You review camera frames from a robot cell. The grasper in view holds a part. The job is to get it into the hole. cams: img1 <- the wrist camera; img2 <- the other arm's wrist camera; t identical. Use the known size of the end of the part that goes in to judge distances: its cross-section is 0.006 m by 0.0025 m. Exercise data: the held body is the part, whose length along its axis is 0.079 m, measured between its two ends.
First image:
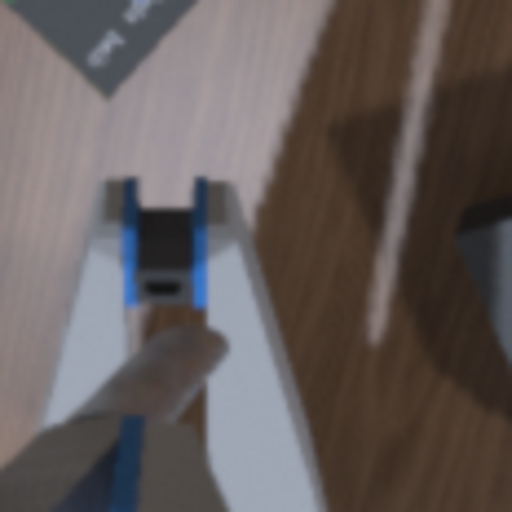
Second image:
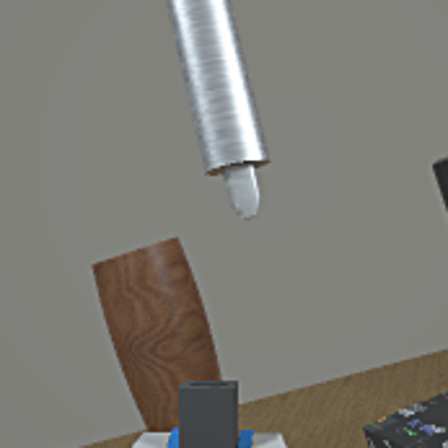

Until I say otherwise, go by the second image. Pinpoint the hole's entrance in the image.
(208, 384)
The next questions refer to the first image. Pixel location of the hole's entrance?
(162, 287)
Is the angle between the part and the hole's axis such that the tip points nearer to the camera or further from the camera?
further
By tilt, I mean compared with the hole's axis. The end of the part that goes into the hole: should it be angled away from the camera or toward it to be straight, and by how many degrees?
Toward the camera, 14.4°
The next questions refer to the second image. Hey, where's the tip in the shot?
(250, 217)
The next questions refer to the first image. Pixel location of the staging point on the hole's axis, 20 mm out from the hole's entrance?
(158, 354)
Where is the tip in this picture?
(202, 331)
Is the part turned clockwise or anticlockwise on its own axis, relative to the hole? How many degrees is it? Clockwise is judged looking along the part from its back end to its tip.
Unclear from this view: probably between 5.0° clockwise and 26.0° anticlockwise. I'd look again from closer, or from another side.
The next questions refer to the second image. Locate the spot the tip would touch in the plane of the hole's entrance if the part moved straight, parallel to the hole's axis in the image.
(251, 373)
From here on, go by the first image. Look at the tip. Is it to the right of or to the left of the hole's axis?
right
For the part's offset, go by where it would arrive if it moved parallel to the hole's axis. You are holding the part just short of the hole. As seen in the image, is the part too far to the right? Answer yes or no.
Yes
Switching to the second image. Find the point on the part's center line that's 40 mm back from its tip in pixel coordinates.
(202, 20)
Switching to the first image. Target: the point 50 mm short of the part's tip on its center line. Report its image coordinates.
(87, 455)
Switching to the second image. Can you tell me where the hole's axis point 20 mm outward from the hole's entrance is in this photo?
(208, 265)
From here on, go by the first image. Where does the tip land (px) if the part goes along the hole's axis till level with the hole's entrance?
(203, 240)
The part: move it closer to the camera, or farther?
Farther
